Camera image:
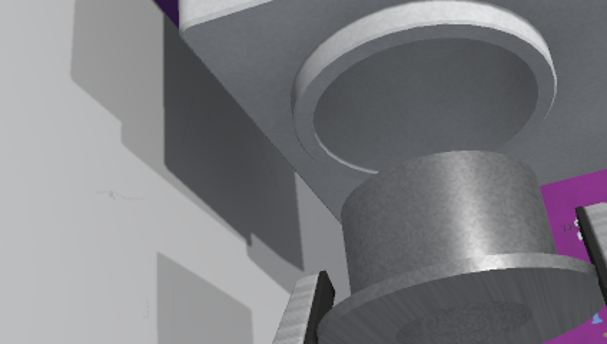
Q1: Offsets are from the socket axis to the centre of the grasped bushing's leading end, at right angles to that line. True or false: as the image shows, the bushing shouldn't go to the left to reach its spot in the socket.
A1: True

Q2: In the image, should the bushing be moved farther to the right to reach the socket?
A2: Yes

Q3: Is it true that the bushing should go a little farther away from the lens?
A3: No
